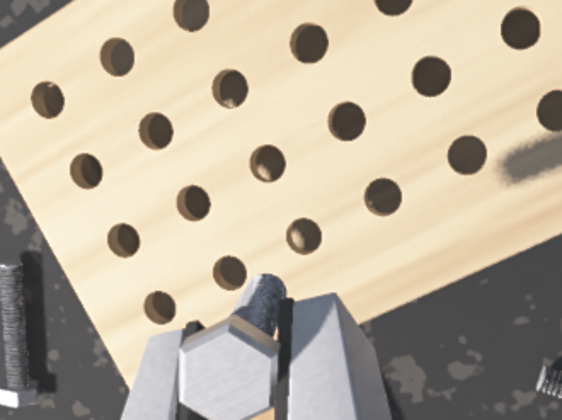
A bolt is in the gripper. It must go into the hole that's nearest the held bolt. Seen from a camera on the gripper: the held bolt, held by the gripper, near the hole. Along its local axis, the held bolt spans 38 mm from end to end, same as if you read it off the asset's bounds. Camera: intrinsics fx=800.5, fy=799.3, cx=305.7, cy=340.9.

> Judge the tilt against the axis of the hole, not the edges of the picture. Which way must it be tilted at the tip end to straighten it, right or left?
right
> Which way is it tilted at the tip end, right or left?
left
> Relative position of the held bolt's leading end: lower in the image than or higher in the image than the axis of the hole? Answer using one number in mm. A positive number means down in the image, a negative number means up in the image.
3.5
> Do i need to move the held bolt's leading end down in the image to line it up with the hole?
no
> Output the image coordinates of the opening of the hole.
(303, 236)
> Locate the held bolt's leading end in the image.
(266, 292)
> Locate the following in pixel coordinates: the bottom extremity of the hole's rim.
(303, 254)
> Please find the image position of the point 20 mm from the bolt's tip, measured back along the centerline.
(249, 330)
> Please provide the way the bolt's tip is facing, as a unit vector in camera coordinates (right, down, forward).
[0.05, -0.27, 0.96]
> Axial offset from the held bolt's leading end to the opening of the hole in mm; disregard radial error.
Hard to tell from nearly end-on: probably 21 to 36 mm. A look from the side would settle it.
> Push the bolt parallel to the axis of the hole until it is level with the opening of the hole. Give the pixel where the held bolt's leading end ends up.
(309, 256)
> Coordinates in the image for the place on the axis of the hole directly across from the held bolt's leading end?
(259, 267)
